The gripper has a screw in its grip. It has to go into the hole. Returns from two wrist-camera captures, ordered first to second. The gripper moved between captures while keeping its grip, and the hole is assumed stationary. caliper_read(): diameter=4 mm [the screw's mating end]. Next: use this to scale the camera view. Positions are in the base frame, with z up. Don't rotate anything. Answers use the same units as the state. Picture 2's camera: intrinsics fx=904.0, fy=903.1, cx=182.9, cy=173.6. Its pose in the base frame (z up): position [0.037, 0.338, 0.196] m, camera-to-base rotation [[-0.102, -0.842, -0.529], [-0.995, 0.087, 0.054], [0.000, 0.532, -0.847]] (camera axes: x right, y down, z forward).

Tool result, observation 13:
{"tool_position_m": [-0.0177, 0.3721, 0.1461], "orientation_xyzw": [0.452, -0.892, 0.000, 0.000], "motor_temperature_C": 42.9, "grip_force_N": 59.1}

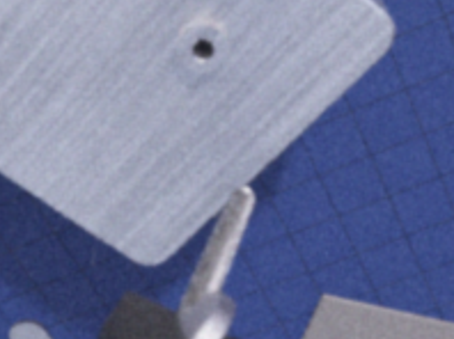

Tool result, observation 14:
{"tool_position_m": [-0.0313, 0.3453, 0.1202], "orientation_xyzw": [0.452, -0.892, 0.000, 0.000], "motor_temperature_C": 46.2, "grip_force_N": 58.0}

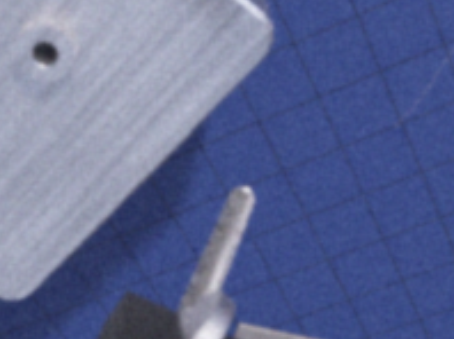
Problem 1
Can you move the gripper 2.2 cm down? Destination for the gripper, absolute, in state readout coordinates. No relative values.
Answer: [-0.0313, 0.3453, 0.0982]
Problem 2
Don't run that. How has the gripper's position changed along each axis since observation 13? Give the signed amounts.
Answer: [-0.0136, -0.0268, -0.0259]
